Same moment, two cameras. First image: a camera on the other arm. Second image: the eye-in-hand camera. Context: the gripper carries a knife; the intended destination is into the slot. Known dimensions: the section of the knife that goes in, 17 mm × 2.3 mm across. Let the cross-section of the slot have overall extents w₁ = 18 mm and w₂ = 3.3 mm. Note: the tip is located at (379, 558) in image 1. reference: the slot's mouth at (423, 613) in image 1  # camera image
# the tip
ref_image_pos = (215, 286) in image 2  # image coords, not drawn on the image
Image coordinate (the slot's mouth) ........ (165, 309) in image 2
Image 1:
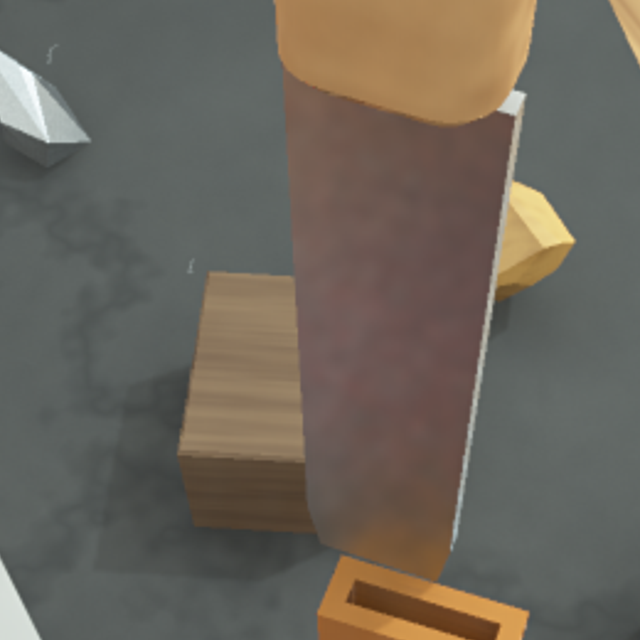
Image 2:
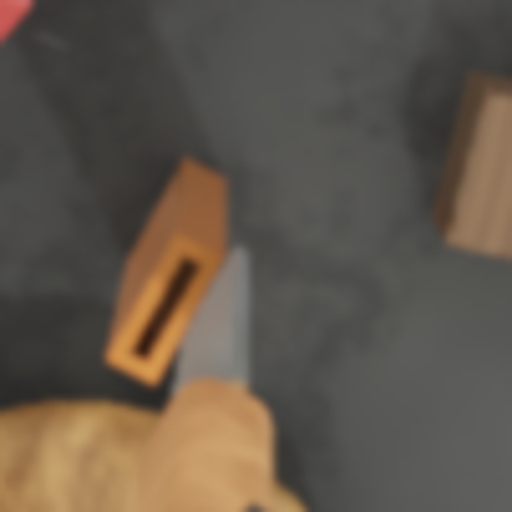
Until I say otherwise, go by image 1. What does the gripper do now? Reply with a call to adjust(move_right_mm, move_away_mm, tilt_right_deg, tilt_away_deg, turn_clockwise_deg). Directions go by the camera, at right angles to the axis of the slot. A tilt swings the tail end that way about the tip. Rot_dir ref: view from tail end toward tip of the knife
adjust(5.4, -6.9, -1, 1, -1)
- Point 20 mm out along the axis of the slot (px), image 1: (432, 516)
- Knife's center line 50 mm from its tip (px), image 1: (395, 231)
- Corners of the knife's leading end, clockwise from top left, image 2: (236, 245), (242, 248), (195, 327), (189, 323)
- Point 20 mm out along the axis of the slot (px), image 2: (160, 349)
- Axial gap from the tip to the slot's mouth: 0 mm
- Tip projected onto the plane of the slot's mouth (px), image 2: (215, 285)
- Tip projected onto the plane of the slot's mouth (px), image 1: (379, 560)
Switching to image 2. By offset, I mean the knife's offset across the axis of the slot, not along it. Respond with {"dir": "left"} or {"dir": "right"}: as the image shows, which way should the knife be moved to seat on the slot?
{"dir": "left"}
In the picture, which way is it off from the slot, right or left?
right
